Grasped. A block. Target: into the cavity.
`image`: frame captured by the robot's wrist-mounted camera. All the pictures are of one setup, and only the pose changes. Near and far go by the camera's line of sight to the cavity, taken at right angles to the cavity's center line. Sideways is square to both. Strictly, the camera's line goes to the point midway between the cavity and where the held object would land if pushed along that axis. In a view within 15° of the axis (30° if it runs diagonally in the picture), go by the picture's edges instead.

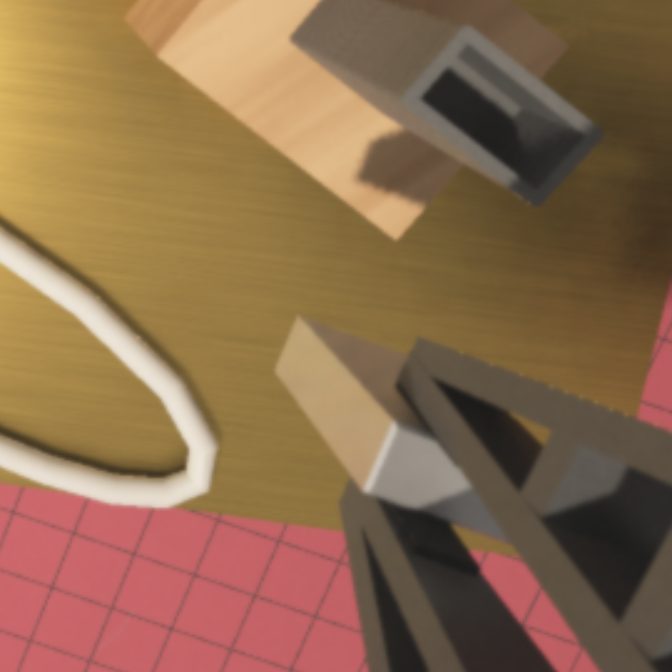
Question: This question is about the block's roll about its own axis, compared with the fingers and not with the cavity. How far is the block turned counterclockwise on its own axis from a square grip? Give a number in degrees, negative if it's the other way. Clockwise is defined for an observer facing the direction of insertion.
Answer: 0

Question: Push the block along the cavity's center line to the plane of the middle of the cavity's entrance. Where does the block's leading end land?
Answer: (342, 353)

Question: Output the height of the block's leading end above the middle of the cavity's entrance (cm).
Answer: 0.32 cm

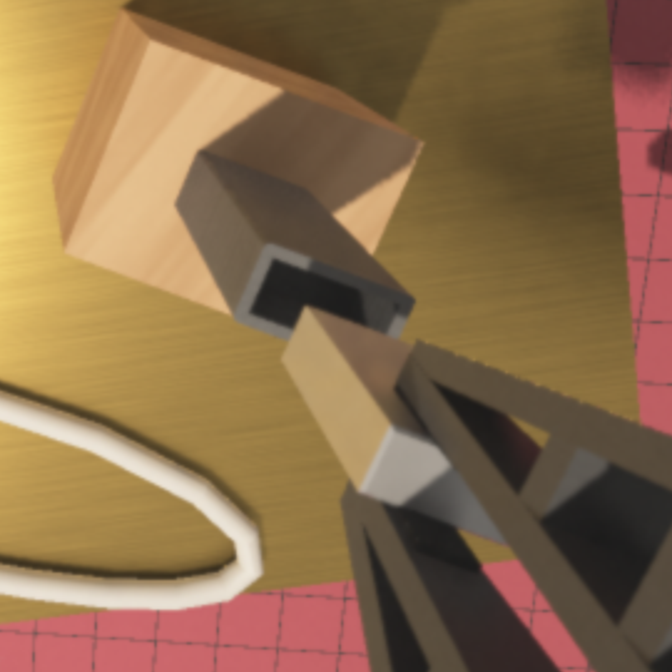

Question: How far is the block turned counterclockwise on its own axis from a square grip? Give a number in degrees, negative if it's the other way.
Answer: 0

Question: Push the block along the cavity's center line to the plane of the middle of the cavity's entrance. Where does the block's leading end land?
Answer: (324, 309)

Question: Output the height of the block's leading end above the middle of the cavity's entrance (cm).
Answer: 1.38 cm

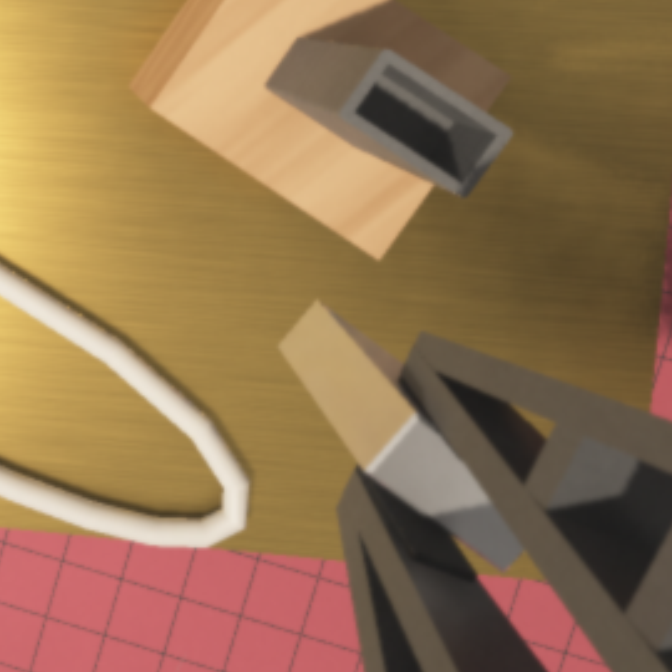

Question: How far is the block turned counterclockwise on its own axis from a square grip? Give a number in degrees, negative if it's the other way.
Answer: -17

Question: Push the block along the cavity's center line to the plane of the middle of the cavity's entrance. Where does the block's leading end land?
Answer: (299, 302)

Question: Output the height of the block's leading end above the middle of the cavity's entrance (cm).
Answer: 2.47 cm

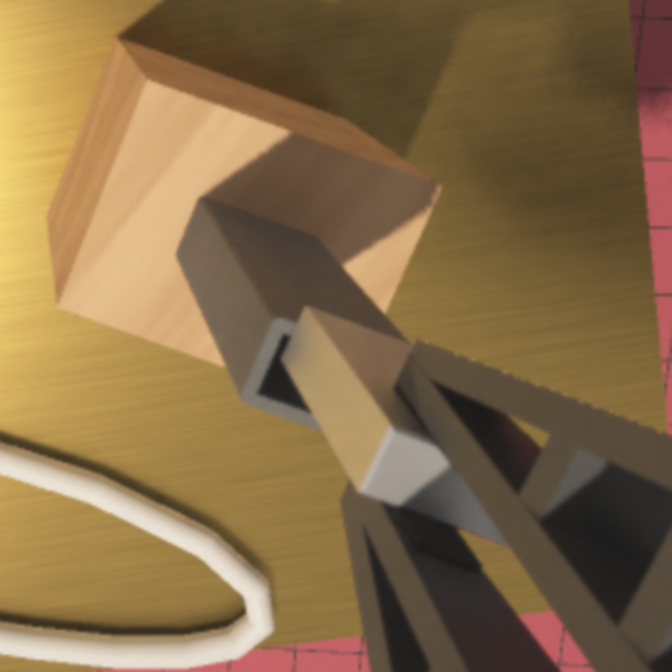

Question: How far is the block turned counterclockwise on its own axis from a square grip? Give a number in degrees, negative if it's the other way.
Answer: 0

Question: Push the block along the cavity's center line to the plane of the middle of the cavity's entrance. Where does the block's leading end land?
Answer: (358, 355)

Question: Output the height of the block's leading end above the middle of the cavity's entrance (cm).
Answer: 0.02 cm

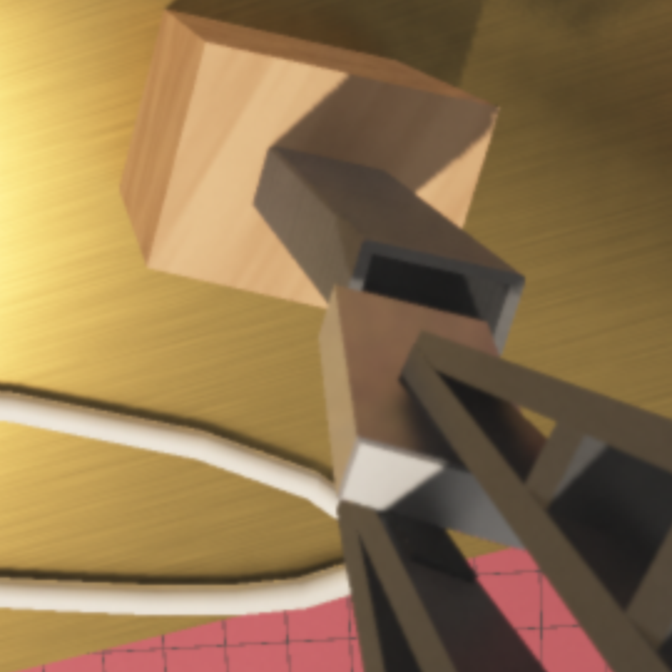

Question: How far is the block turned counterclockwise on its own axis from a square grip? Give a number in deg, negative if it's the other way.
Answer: 10

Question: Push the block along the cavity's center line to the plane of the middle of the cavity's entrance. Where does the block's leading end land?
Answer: (366, 289)

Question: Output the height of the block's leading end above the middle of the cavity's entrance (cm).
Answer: 1.19 cm

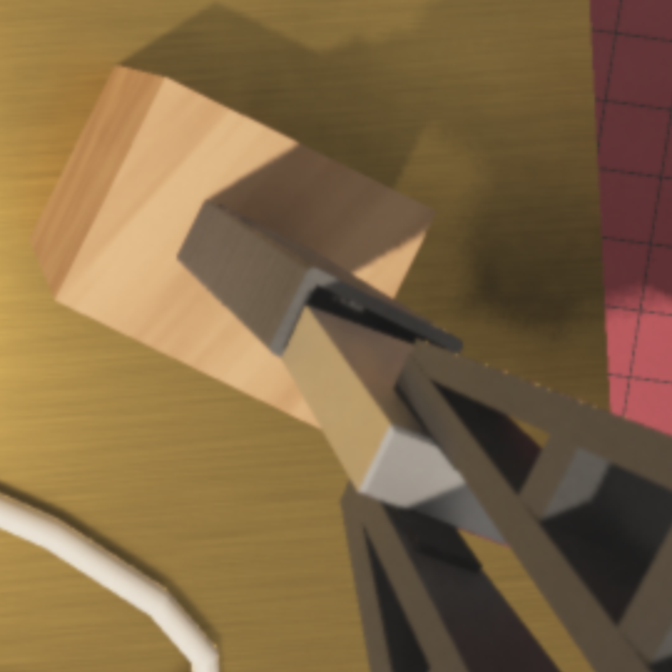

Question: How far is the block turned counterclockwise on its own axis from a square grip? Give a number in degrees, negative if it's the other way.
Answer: 0

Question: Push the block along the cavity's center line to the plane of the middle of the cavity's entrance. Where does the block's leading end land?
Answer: (350, 349)

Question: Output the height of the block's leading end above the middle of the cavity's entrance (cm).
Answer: 0.24 cm

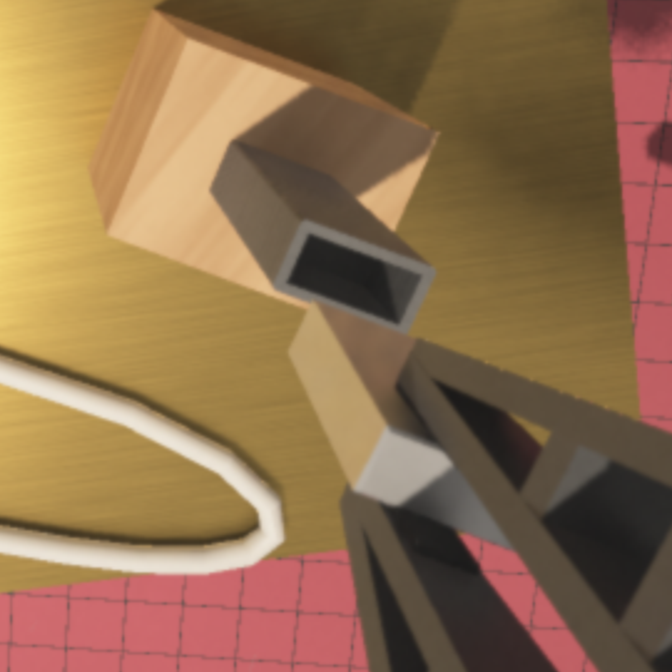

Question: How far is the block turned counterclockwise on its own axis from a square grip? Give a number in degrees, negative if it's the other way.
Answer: 0

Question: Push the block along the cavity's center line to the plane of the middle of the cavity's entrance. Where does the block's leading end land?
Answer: (296, 259)

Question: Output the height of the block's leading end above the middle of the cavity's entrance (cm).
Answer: 3.03 cm

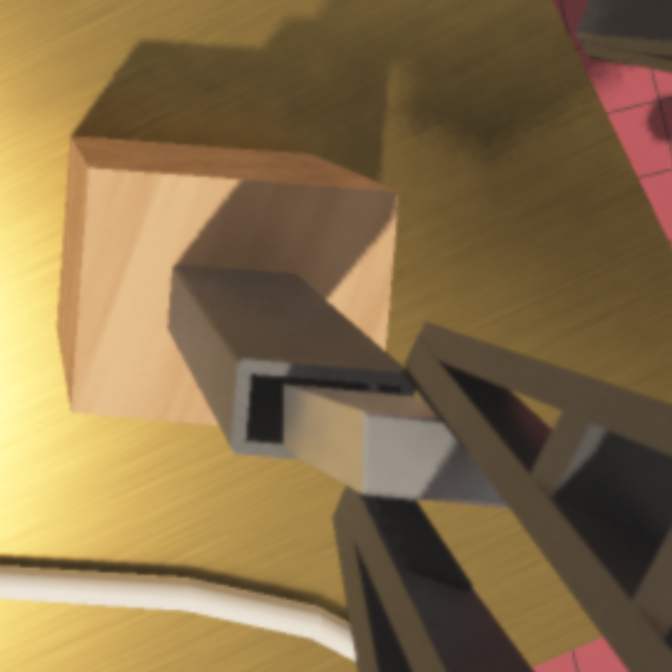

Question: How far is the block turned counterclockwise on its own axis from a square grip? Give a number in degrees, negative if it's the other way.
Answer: 18

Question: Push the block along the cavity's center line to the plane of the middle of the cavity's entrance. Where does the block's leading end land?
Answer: (349, 416)

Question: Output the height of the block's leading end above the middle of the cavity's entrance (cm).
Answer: 0.20 cm
